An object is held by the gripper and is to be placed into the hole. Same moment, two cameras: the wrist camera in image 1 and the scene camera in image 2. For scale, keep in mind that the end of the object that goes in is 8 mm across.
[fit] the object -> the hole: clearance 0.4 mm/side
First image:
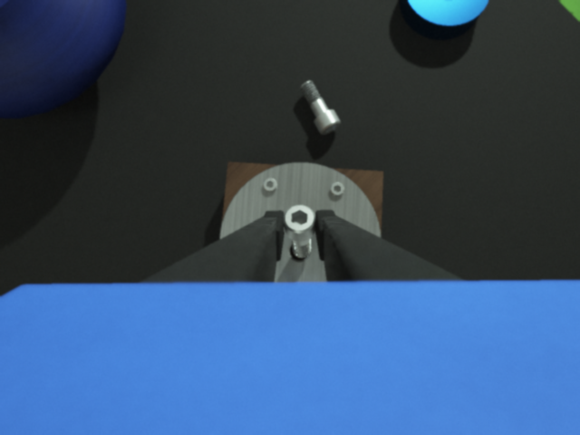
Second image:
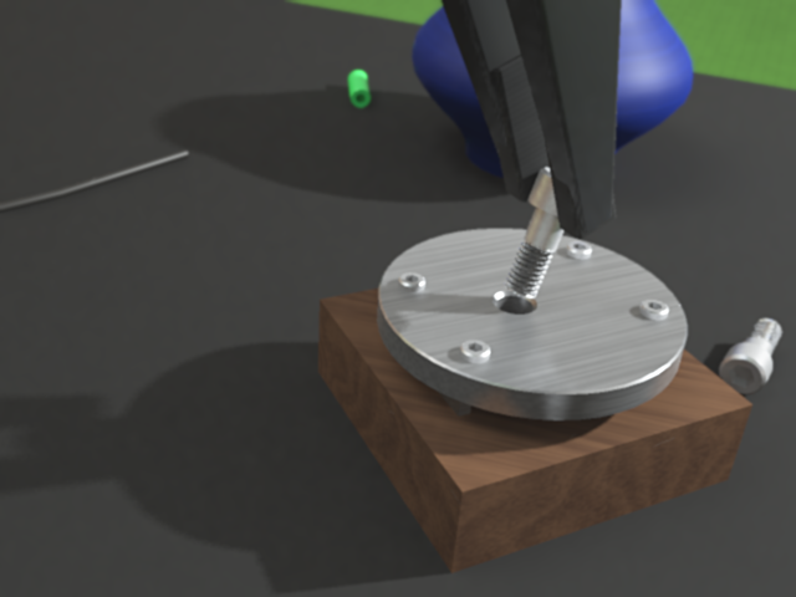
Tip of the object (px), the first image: [302, 249]
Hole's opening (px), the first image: [299, 250]
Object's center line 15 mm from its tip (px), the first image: [300, 234]
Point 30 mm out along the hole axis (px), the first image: [299, 242]
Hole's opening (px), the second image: [515, 302]
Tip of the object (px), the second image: [519, 291]
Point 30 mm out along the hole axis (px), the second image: [532, 185]
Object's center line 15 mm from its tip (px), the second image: [544, 232]
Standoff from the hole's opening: 3.8 mm
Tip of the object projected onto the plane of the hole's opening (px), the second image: [517, 305]
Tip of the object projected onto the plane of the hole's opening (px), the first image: [302, 250]
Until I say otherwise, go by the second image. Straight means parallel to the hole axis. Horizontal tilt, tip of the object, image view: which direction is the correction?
Right
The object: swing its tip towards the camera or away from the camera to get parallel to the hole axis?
Away
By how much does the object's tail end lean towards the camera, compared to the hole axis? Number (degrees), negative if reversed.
-15
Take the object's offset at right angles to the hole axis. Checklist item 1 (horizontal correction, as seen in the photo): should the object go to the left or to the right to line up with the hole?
Left
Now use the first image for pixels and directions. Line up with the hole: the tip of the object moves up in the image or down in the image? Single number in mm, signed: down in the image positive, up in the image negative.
-0.1
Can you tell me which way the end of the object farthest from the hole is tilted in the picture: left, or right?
Left
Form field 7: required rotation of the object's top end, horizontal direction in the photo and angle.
Right, 2°
